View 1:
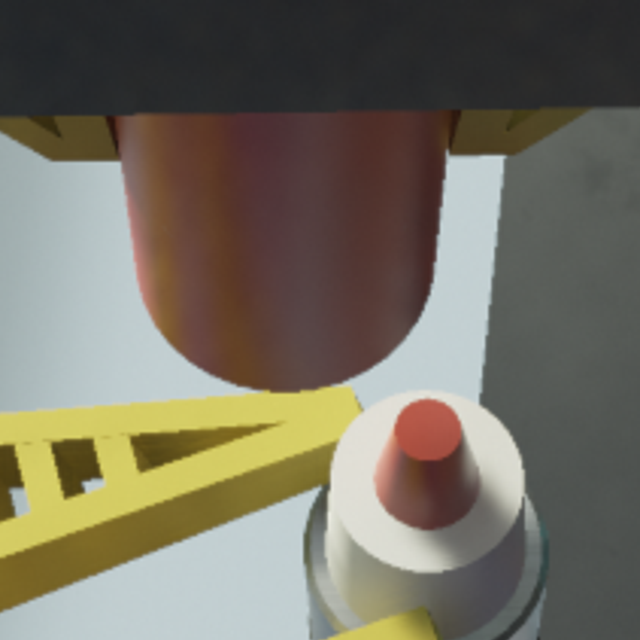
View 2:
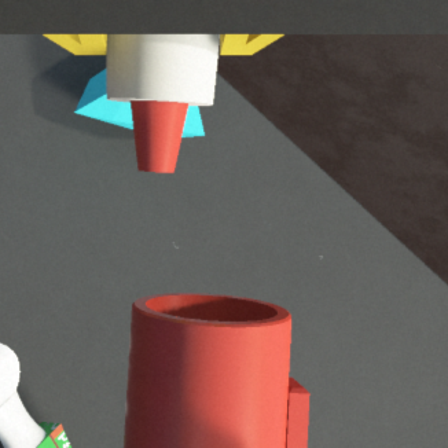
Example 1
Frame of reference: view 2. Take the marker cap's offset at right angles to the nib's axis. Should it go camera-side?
No.
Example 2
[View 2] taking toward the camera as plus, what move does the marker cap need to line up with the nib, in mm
-7.1 mm
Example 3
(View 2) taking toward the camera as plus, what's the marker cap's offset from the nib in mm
+7.1 mm
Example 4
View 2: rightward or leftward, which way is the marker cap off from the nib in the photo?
rightward
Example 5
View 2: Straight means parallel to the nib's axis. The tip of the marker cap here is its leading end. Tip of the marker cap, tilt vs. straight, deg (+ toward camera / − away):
2°
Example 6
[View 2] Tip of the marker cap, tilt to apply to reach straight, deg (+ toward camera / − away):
-2°
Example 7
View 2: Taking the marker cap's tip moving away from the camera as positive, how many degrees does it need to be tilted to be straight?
2°
